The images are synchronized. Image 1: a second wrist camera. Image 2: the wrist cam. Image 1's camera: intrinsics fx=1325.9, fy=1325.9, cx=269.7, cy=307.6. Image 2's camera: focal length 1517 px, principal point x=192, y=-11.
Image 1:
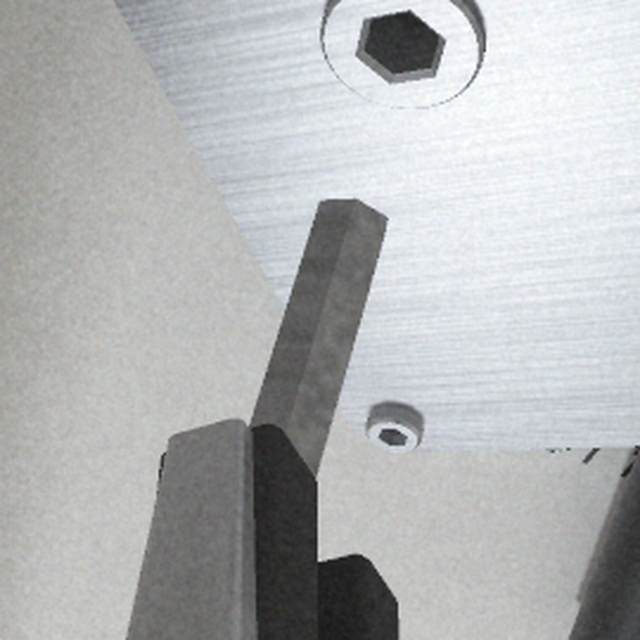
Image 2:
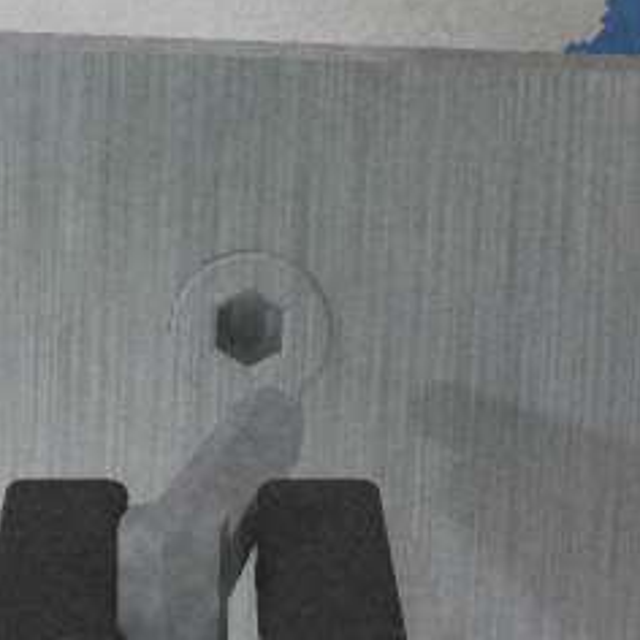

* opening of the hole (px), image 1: x=400, y=48
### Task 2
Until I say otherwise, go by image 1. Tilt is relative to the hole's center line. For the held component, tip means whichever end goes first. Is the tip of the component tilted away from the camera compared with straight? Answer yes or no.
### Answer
no
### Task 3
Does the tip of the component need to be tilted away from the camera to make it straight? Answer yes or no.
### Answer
yes
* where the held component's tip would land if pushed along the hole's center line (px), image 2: x=256, y=337
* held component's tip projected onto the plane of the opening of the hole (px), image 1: x=403, y=41
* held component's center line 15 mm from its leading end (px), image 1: x=295, y=411
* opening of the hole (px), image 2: x=249, y=332
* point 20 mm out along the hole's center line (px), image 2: x=260, y=419
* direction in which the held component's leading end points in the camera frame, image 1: [0.28, -0.86, 0.43]
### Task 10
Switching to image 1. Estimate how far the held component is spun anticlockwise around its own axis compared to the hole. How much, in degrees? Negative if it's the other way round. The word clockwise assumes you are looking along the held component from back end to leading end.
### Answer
+2
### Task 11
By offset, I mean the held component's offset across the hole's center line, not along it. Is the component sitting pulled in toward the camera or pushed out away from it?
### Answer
Pulled in toward the camera, 1 mm.
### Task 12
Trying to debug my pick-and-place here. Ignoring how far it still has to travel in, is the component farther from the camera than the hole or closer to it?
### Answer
Closer
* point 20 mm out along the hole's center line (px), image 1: x=348, y=228
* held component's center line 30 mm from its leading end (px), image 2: x=186, y=555
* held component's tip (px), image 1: x=353, y=216
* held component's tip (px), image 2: x=269, y=423
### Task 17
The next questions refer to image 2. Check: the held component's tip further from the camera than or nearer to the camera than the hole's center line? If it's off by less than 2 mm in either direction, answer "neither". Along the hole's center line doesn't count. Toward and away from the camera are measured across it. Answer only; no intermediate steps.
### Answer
neither
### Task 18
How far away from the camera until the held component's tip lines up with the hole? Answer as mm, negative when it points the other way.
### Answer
-1
